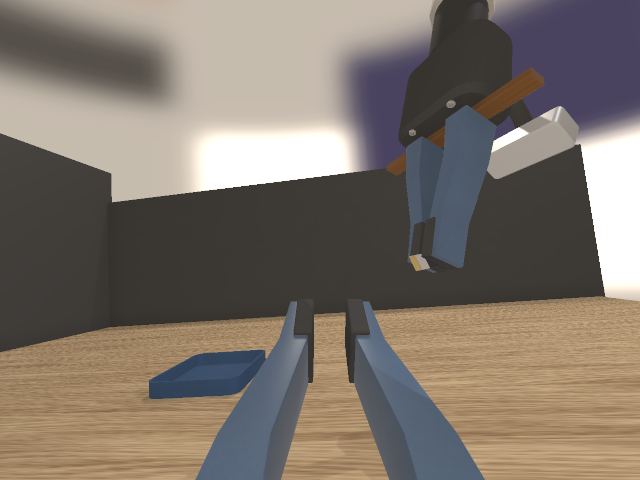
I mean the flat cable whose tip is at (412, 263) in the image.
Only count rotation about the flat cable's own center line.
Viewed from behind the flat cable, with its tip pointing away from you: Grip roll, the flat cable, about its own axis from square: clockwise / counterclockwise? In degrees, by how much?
clockwise, 15°
